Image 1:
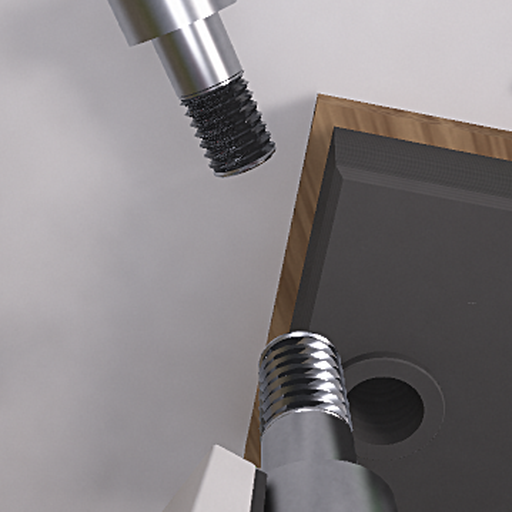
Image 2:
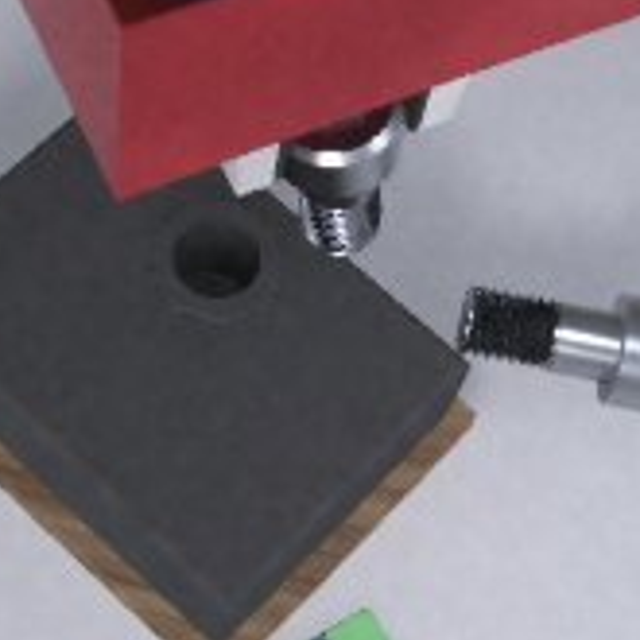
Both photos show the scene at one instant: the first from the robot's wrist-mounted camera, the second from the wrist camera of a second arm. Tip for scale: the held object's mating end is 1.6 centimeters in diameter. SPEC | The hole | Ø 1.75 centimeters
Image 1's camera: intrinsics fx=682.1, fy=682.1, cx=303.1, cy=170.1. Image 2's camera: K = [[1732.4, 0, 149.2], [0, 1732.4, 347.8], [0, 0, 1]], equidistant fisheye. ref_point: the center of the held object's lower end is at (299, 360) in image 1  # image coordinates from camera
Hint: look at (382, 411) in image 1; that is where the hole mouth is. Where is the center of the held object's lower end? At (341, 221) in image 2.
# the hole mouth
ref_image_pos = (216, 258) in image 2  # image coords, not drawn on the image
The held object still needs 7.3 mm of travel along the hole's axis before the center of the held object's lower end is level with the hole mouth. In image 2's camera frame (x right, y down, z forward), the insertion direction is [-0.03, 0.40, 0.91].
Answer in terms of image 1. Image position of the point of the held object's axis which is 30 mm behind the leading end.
(312, 496)
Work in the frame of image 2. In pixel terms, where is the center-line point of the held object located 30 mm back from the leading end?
(335, 146)
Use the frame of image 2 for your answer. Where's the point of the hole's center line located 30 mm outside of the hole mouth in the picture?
(227, 184)
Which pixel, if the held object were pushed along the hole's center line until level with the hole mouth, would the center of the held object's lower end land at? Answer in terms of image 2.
(336, 238)
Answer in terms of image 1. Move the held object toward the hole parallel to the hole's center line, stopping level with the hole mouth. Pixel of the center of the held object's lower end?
(300, 339)
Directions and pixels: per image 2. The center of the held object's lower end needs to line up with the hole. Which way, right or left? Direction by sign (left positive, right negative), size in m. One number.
0.022
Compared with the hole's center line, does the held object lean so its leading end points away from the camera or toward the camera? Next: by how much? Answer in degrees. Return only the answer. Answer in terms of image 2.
Away, 3°
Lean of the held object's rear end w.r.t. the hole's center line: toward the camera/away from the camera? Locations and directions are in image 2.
Toward
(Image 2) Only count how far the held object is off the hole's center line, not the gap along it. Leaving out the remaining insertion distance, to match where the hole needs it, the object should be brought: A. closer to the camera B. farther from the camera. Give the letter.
A
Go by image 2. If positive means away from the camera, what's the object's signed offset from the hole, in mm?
+10 mm
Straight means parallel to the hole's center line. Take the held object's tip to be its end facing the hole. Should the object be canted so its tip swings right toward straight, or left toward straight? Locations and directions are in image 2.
Left
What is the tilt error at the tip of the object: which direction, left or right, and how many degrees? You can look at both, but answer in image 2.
Right, 9°
